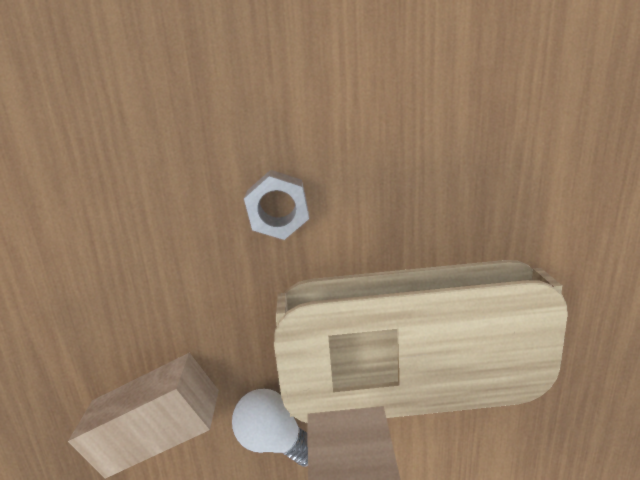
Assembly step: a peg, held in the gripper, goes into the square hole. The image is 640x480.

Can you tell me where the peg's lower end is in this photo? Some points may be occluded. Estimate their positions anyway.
(348, 438)

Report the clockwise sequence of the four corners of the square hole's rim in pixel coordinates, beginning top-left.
(328, 335), (398, 328), (399, 385), (333, 392)

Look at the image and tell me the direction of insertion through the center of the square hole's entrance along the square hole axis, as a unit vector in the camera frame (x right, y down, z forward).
[-0.05, -0.36, 0.93]

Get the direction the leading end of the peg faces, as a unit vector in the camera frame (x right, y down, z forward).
[-0.03, -0.37, 0.93]

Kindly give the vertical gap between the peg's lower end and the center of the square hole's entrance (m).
0.0328 m

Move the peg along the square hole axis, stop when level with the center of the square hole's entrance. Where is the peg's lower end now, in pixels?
(338, 367)

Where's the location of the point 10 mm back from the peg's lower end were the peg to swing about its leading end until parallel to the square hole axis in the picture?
(352, 467)

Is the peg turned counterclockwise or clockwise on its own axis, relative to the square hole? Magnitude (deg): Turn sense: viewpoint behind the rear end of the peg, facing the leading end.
counterclockwise, 1°

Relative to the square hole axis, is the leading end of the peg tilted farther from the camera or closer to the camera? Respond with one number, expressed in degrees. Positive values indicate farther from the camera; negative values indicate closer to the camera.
0

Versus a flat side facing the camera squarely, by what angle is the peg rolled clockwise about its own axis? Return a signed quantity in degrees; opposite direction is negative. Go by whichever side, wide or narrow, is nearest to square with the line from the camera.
1

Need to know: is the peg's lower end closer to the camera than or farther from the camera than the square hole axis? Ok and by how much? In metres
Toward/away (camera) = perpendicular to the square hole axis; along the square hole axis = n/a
farther, 0.0005 m
